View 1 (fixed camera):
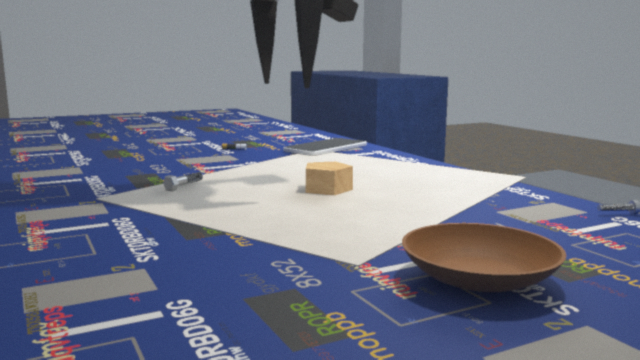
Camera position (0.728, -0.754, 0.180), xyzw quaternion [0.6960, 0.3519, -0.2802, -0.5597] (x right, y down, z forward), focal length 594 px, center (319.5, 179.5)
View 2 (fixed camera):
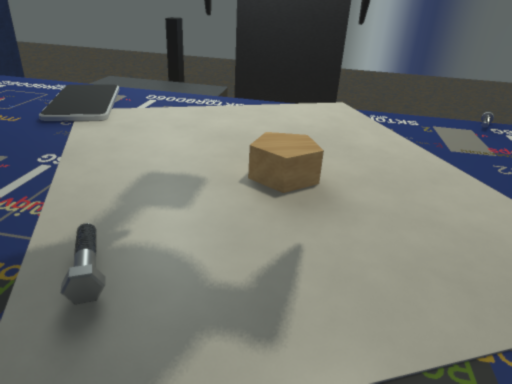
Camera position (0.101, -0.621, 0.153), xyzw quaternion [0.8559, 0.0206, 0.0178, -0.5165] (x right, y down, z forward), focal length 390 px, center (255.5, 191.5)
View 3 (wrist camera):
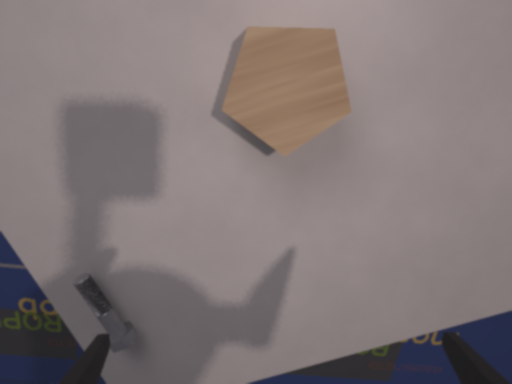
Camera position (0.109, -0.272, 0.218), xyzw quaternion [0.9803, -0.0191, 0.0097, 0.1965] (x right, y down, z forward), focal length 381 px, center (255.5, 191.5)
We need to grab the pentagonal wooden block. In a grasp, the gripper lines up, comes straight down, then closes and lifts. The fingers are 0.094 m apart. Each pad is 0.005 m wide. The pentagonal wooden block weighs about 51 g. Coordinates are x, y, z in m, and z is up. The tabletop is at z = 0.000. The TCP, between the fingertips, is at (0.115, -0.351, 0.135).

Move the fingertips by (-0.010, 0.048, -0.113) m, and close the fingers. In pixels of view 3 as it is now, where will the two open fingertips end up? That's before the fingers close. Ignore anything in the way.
(146, 100) and (331, 102)

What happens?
A finger hits the pentagonal wooden block on the way in.

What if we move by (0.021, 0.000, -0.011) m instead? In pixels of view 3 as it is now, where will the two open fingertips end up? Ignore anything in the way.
(190, 309) and (493, 308)

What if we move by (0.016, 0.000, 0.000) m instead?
(168, 335) and (498, 334)

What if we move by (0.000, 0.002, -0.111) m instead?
(175, 184) and (346, 185)

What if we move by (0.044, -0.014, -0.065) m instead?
(261, 252) and (465, 252)

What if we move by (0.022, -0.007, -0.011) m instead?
(197, 326) and (492, 325)

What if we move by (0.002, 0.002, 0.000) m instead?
(114, 332) and (449, 330)

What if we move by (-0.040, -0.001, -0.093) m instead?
(90, 207) and (277, 208)
